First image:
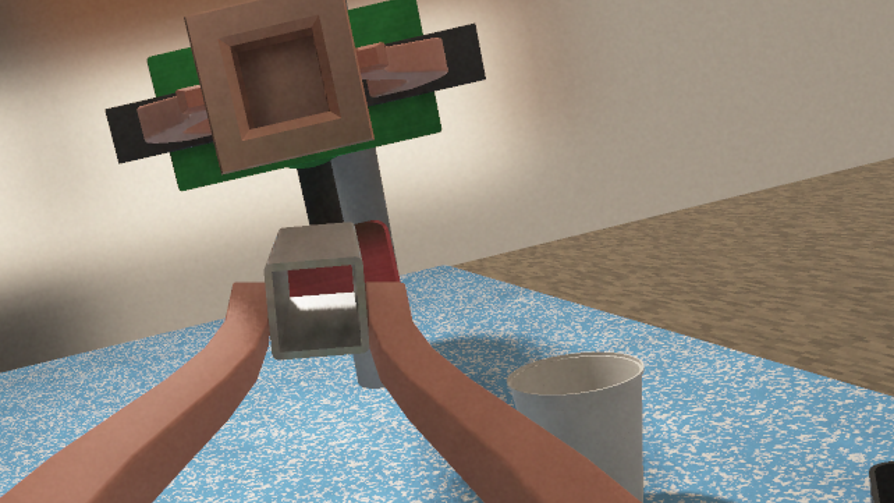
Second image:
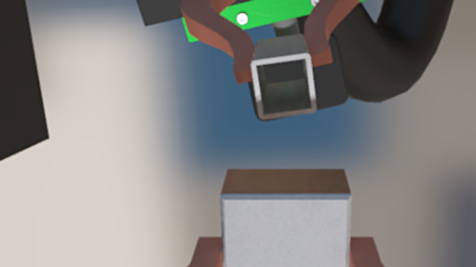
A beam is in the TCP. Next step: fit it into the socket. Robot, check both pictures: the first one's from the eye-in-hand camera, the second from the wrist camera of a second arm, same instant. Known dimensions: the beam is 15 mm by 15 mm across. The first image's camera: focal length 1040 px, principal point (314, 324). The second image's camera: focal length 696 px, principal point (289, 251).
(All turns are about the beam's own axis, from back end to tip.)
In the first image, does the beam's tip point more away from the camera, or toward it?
Away

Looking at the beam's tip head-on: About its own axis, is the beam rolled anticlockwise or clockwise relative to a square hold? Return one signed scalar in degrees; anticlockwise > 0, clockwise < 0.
-5.0

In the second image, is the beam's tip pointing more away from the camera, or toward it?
Toward

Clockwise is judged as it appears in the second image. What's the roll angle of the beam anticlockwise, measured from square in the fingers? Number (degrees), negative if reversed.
-5.0
